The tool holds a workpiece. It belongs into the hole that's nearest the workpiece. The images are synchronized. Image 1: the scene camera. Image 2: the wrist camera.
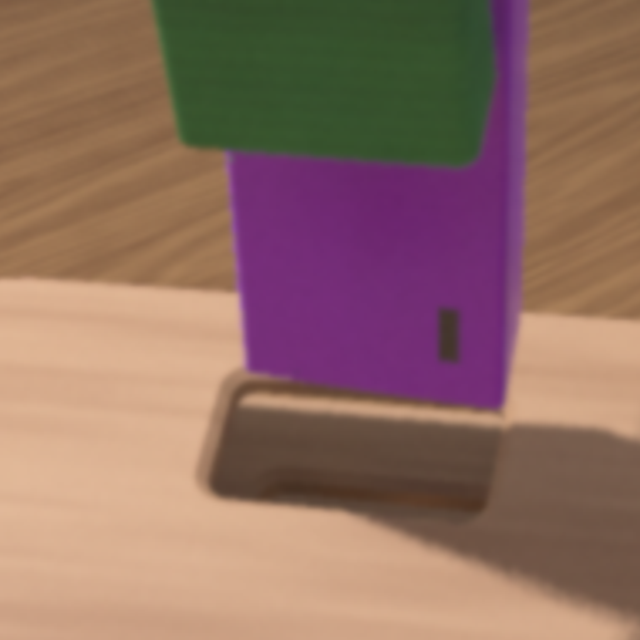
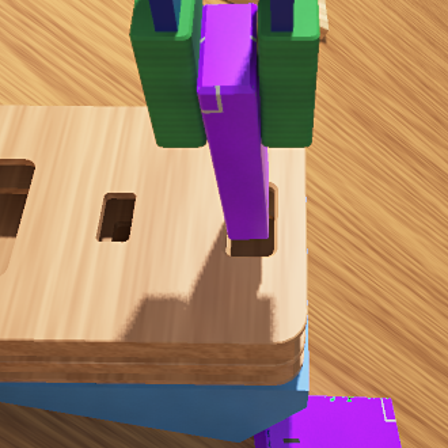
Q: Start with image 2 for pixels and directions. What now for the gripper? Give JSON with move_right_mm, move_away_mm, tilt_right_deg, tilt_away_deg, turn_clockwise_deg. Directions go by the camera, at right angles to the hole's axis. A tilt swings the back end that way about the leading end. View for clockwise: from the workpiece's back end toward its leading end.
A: {"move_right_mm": 0.2, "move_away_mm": 4.4, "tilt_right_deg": 2, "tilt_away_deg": 7, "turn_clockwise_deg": 1}

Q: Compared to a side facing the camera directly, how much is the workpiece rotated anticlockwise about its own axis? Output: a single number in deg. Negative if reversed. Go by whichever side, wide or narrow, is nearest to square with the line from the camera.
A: -7.7
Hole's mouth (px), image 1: (354, 440)
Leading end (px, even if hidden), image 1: (383, 348)
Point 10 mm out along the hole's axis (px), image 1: (338, 368)
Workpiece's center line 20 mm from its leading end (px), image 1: (378, 196)
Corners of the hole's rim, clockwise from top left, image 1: (234, 369), (507, 391), (482, 517), (200, 490)
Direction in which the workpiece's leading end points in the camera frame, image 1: [0.10, 0.71, 0.70]
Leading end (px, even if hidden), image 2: (249, 204)
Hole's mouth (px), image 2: (250, 218)
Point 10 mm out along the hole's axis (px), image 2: (249, 198)
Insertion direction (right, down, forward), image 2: [0.00, 0.55, 0.83]
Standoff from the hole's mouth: 13.0 mm
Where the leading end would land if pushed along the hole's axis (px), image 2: (250, 230)
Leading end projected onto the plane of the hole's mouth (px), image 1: (403, 443)
